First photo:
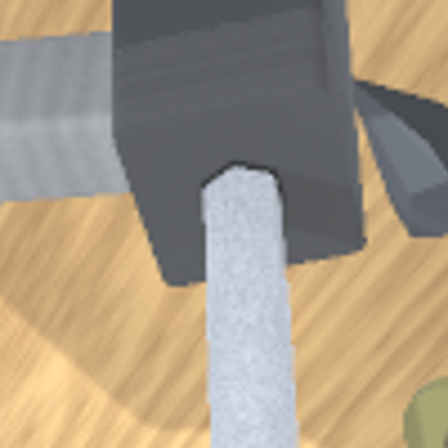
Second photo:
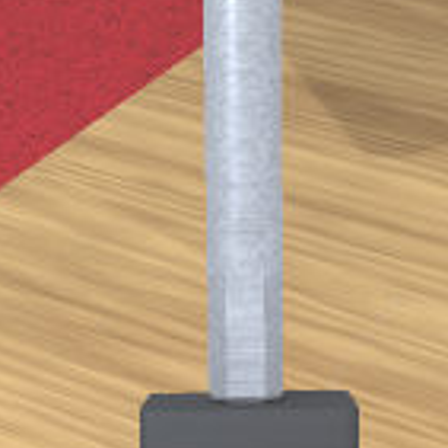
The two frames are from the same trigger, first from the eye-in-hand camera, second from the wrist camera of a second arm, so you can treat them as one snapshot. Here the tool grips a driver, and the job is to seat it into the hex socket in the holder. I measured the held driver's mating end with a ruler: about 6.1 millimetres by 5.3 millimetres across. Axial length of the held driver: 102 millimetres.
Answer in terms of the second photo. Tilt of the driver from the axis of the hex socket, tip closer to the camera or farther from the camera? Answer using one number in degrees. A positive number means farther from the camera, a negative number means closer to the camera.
0
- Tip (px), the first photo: [242, 192]
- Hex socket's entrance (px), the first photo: [243, 192]
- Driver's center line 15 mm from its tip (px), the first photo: [249, 342]
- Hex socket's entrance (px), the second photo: [248, 400]
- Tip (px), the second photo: [246, 398]
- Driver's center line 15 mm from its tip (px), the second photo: [244, 211]
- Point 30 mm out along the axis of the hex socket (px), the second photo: [244, 20]
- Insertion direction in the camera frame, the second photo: [0.02, 0.99, 0.17]
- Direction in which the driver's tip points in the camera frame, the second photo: [0.02, 0.98, 0.17]
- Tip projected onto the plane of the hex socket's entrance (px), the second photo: [246, 400]
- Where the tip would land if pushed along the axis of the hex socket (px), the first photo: [242, 190]
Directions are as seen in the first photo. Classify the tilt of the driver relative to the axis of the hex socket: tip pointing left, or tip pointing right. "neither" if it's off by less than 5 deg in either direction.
neither
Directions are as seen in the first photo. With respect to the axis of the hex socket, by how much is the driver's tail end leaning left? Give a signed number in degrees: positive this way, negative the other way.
0
